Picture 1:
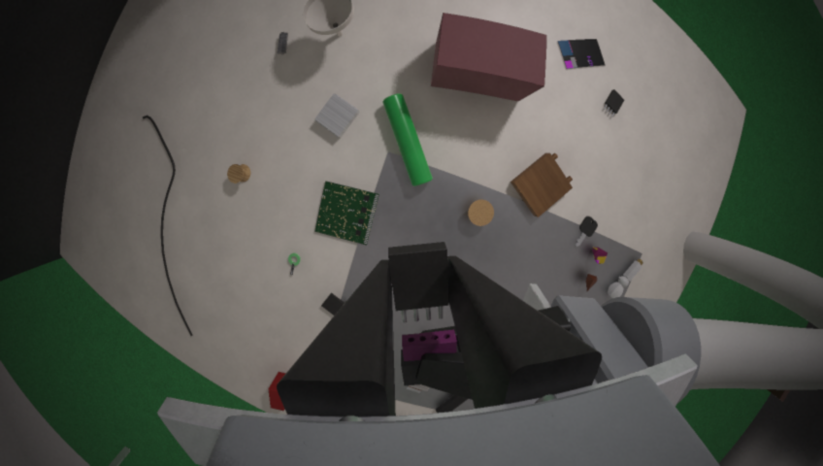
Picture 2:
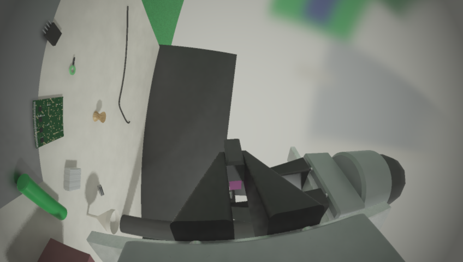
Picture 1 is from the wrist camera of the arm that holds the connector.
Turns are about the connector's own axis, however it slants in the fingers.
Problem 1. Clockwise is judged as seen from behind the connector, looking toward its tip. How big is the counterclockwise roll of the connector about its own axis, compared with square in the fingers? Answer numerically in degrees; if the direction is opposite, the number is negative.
0
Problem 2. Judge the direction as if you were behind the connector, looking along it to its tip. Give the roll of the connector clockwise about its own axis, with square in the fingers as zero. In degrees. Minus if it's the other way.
0
